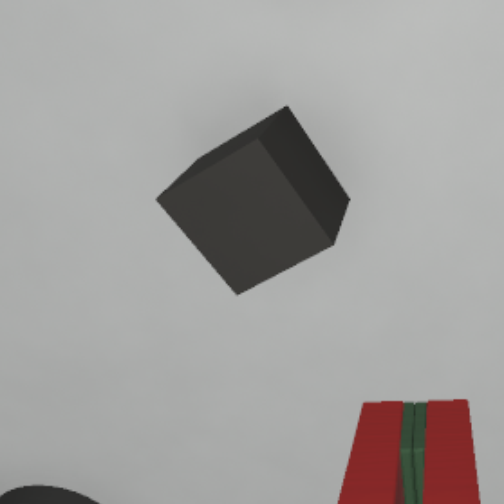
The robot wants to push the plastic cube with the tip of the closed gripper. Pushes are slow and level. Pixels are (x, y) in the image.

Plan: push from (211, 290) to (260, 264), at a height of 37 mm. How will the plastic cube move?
It slides, and turns counterclockwise by about 30° (seen from above).
